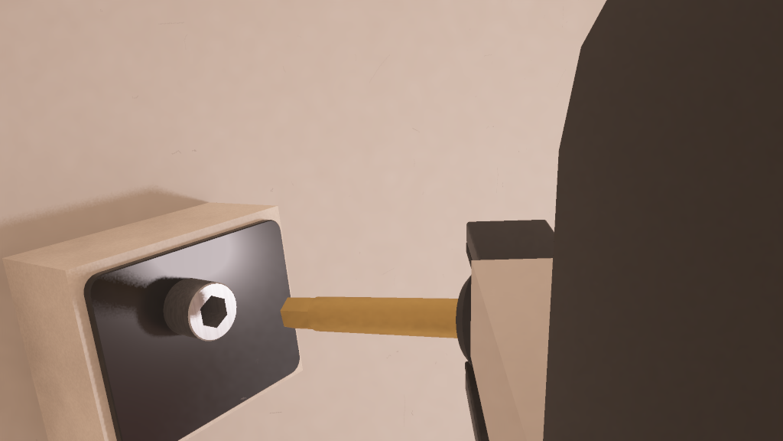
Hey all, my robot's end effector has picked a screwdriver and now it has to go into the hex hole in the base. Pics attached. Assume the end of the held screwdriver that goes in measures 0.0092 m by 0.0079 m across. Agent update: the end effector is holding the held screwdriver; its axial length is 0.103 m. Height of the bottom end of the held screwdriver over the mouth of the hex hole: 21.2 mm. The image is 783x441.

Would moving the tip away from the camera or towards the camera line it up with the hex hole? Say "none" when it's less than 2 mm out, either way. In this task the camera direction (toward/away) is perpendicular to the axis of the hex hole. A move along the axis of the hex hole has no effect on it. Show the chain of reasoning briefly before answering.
Tip at (289, 312), hex hole at (214, 311)
Gap along the axis ≈ 21.2 mm
Pushed straight in, it lands at (239, 303)
Its miss has a component of 22.5 px away from the camera
Scale that way ≈ 2.73 px/mm
Offset = 22.5 / 2.73 = 8.2 mm
Final answer: Towards
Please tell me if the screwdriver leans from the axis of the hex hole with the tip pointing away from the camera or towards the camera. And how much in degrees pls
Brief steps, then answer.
If it were straight, the screwdriver would be seen about 45° from end-on
It's seen about 49° from end-on
Its back end leans 49 - 45 = 4° away from the camera, so its tip points towards the camera
Final answer: Towards, 4 degrees
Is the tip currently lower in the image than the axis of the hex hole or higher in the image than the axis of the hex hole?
Higher
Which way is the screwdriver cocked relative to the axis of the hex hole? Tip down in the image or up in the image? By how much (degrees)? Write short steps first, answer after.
Tip at (289, 312)
50 mm back along its center line: (453, 318)
If it were straight, that would be at (443, 342)
The difference has a component of 26.3 px up in the image
At about 4.4 px/mm, that's 26.3 / 4.4 = 6.0 mm
Its back end leans asin(6.0 / 50) = 7° that way, so its tip points down in the image
Final answer: Down, 7 degrees
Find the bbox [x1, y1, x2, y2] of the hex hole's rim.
[200, 295, 227, 327]
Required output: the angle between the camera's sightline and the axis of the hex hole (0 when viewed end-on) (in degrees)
39 degrees
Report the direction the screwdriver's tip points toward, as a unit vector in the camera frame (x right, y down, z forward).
[-0.85, 0.05, 0.53]
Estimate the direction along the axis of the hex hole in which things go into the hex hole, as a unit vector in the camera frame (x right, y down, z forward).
[-0.80, -0.05, 0.60]
